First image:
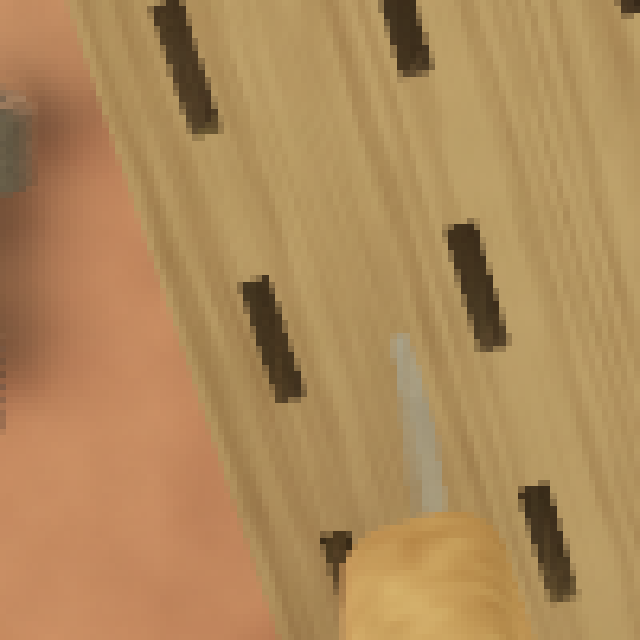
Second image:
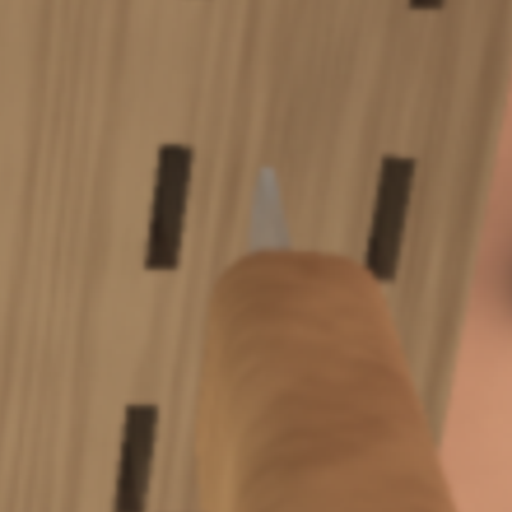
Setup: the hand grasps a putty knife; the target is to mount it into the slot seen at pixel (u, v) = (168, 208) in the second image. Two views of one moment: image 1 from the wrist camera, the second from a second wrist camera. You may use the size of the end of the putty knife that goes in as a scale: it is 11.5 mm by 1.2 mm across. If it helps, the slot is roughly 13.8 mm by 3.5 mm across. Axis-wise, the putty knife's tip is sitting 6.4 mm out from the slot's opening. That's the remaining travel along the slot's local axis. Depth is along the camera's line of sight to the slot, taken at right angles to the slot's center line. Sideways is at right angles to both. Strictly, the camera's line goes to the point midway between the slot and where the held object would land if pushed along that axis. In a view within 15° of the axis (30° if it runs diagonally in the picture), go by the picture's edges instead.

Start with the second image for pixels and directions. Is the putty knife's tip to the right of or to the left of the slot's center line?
right

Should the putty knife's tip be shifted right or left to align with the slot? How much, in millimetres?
8.2 mm left

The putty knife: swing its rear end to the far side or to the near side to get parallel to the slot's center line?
far side

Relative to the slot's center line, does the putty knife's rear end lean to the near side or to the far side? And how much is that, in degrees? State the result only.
11° to the near side

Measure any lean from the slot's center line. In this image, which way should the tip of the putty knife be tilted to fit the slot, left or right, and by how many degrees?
Left, 3 degrees

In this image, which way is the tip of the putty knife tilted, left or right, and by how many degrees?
Right, 3 degrees

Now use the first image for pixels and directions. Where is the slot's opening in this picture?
[477, 287]

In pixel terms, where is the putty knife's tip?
[410, 353]

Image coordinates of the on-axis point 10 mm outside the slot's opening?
[467, 314]

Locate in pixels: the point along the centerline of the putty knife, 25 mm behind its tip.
[423, 458]

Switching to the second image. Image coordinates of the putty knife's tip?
[255, 206]

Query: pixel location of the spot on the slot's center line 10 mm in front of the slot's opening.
[182, 248]

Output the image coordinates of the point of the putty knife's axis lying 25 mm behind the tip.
[268, 271]

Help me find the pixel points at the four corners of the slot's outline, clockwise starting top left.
[159, 144], [194, 146], [177, 271], [144, 269]

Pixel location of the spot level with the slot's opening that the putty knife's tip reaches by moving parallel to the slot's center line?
[245, 181]

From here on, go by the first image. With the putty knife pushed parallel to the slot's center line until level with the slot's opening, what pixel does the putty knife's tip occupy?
[418, 336]

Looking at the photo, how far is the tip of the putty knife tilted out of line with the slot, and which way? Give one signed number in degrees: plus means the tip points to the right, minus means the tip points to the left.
-11°

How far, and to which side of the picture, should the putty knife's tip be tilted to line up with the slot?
11° to the right
